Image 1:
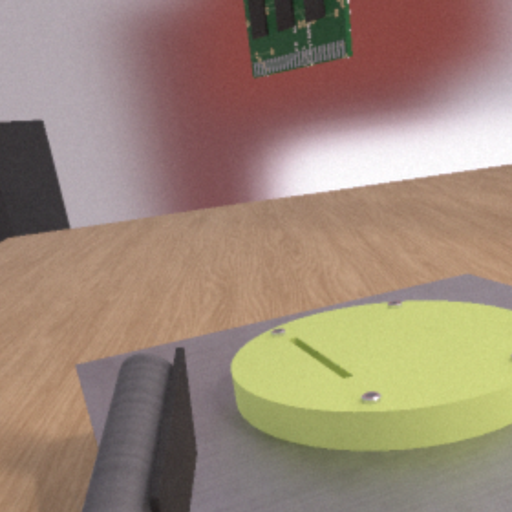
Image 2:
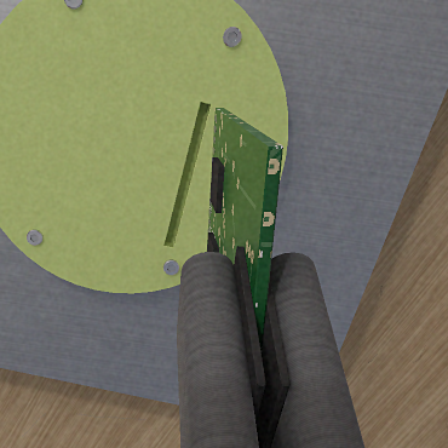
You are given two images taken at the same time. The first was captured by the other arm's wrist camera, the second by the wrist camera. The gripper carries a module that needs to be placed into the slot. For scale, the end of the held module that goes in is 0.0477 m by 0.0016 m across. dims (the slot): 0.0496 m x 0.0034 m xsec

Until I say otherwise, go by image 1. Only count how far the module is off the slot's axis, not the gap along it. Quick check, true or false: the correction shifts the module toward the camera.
False
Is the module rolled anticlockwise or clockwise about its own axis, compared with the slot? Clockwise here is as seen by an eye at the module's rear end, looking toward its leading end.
Anticlockwise
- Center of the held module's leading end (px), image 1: [298, 68]
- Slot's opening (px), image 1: [317, 355]
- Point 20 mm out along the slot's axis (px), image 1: [311, 298]
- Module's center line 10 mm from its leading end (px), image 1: [294, 27]
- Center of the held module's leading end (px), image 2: [211, 229]
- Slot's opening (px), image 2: [186, 178]
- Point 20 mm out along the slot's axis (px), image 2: [190, 190]
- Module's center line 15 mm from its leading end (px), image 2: [219, 250]
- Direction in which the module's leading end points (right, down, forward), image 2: [0.04, -0.41, 0.91]
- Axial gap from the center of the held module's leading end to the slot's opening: 87.2 mm
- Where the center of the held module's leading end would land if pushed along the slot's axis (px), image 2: [186, 163]
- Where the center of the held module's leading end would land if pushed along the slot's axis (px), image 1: [326, 358]
